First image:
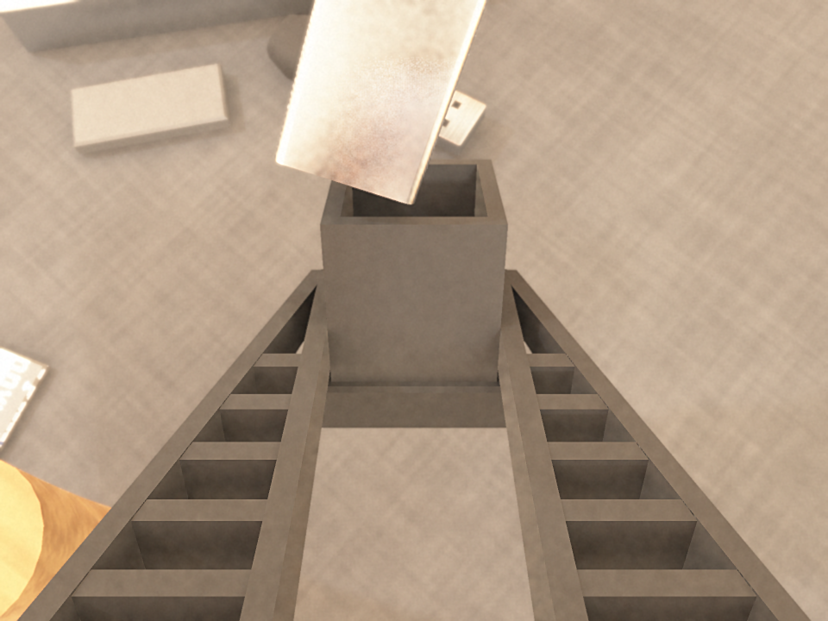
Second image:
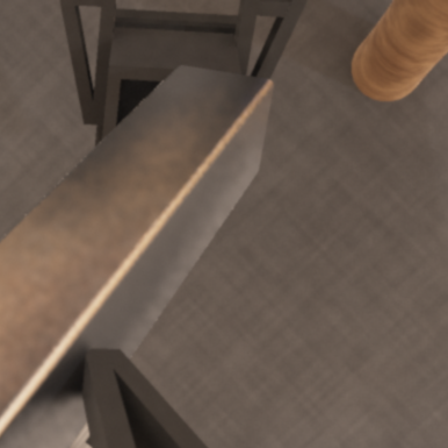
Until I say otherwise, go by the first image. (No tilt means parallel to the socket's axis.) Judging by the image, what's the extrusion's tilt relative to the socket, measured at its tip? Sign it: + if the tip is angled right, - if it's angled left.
-19.0°

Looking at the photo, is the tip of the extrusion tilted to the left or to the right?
To the left.

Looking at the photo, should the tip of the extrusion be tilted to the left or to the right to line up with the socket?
To the right.

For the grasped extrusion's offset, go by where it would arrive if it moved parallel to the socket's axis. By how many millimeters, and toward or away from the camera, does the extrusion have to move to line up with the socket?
3.9 mm away from the camera.

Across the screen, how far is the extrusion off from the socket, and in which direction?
7.3 mm to the left

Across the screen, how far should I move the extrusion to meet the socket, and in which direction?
7.3 mm to the right
